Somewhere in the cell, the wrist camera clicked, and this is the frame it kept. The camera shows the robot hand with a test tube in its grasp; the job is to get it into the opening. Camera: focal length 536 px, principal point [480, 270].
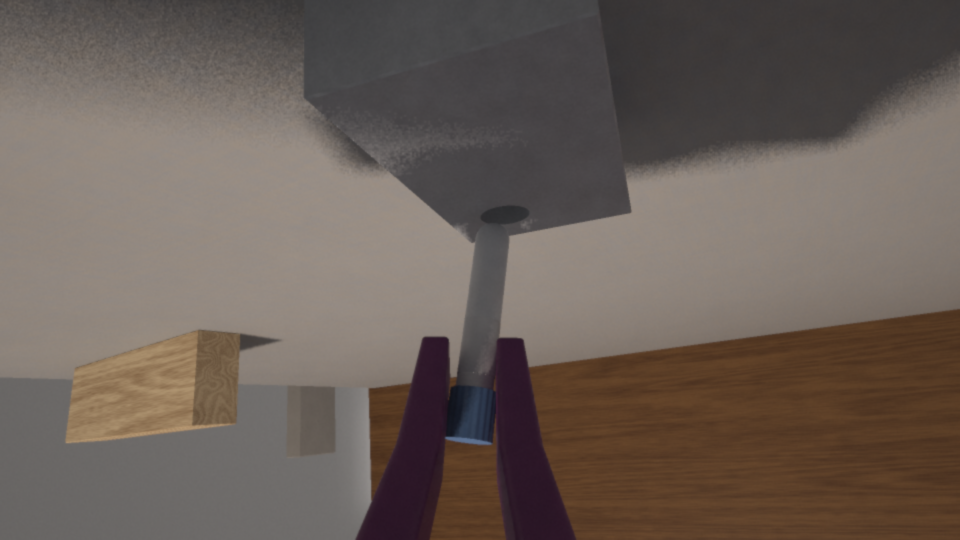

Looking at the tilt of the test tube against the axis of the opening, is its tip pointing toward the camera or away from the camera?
away

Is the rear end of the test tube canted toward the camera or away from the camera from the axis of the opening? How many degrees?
8 deg toward

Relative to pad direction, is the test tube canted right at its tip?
yes
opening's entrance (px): [505, 215]
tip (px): [494, 225]
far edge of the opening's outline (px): [505, 224]
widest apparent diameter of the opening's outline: 49 px
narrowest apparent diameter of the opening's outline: 18 px
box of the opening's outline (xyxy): [480, 205, 529, 224]
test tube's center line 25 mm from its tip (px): [482, 322]
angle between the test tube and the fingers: 31 deg
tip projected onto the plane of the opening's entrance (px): [493, 217]
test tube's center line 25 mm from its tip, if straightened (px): [504, 326]
